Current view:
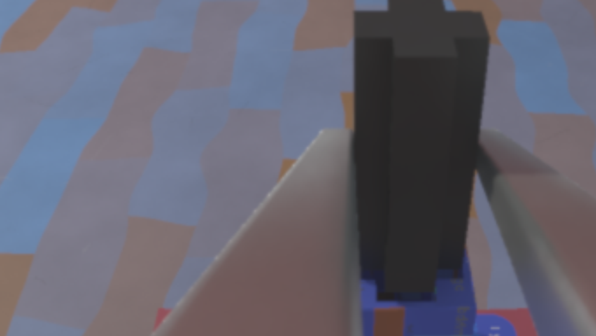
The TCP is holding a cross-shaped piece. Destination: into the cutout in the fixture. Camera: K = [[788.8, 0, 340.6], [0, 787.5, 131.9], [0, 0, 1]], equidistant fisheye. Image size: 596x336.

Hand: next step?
It's lined up and straight, so push it straight in.
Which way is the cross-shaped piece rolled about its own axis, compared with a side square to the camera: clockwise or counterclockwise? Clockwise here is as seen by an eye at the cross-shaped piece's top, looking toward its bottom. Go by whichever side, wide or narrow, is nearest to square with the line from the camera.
Counterclockwise
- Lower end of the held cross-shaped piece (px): (406, 253)
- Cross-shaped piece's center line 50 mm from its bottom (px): (418, 52)
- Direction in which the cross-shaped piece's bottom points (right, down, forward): [0.01, 0.81, 0.58]
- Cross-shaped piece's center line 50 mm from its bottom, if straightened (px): (420, 52)
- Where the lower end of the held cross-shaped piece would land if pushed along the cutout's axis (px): (405, 260)
